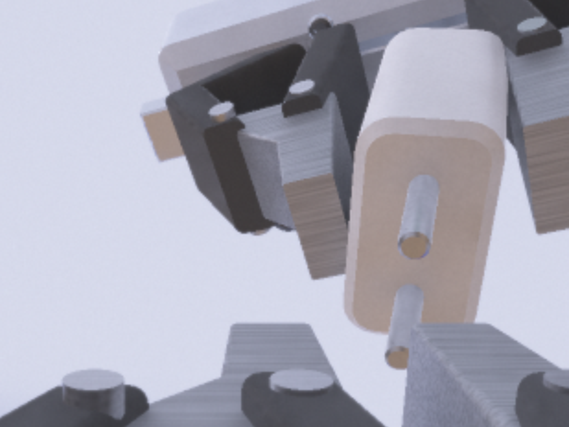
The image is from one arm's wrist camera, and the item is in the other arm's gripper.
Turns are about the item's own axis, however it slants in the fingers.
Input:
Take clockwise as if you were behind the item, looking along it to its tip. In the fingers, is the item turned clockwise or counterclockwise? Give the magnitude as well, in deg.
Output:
Counterclockwise, 17°
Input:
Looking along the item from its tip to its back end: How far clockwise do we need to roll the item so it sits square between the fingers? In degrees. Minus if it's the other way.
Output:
-17
